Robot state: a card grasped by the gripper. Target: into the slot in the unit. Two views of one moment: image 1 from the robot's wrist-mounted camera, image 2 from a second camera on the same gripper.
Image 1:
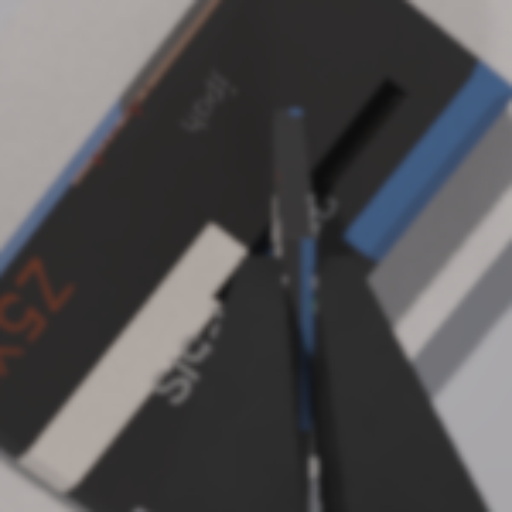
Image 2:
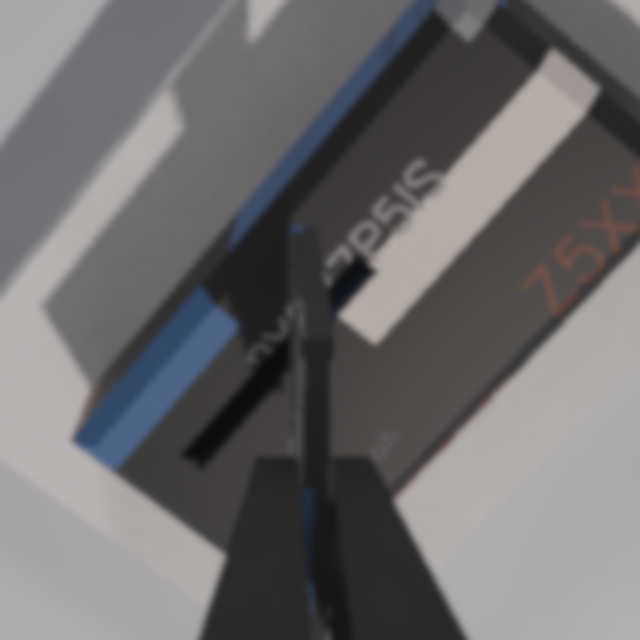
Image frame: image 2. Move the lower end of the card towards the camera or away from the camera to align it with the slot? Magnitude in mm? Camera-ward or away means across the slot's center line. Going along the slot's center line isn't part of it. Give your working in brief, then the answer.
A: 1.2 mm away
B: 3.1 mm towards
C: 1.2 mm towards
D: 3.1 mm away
Image 2: leading end at (303, 372), slot at (276, 365)
Image 1: leading end at (286, 250), slot at (308, 196)
Let g be the gap along the axis, d the offset away from image 2's camera, and s the offset to the right in image 2
s ≈ 2.3 mm
In image 2 it looks 0.2 mm out along the axis: 0.39 g + 0.92 d - 0.02 s = 0.2
In image 1 it looks 2.9 mm out along the axis: 0.23 g - 0.77 d - 0.59 s = 2.9
Solving: g = 8.0 mm, d = -3.1 mm
So: D
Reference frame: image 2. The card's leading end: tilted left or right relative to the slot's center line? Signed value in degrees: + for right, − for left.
-4
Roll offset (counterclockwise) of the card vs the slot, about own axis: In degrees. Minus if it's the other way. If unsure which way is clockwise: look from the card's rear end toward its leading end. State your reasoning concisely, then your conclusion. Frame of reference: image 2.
Across its leading end, its midline runs from (290, 372) to (316, 372)
Matched to the slot, that would run from (293, 364) to (313, 380)
So it's rolled about 39° counterclockwise
So: 39
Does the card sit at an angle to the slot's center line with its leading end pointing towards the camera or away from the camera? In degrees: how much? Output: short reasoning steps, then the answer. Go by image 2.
Leading end at (303, 372)
30 mm back along its center line: (314, 502)
If it were straight, that would be at (279, 544)
The difference has a component of 45.6 px towards the camera
At about 13.35 px/mm, that's 45.6 / 13.35 = 3.4 mm
Its rear end leans asin(3.4 / 30) = 7° that way, so its leading end points away from the camera
So: Away, 7 degrees
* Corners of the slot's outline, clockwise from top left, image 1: (387, 76), (408, 93), (231, 313), (209, 297)
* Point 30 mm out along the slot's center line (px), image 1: (356, 279)
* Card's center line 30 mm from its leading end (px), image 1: (297, 395)
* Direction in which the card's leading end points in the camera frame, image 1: [0.00, -0.35, 0.94]
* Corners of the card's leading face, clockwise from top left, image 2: (291, 226), (318, 226), (314, 510), (289, 510)
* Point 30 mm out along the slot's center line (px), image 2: (248, 525)
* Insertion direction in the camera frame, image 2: [0.08, -0.45, 0.89]
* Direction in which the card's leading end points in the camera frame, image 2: [0.00, -0.35, 0.94]
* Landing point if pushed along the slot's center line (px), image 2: (308, 335)
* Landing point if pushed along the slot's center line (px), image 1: (276, 229)
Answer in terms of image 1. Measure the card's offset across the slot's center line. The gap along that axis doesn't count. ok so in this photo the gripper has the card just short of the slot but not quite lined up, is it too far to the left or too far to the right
too far to the left
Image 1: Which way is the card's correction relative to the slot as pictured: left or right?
Right
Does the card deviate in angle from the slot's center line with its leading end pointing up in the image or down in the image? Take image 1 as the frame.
Up
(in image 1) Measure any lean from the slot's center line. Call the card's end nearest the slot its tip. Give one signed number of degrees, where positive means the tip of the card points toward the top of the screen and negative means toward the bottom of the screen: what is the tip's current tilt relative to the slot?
6
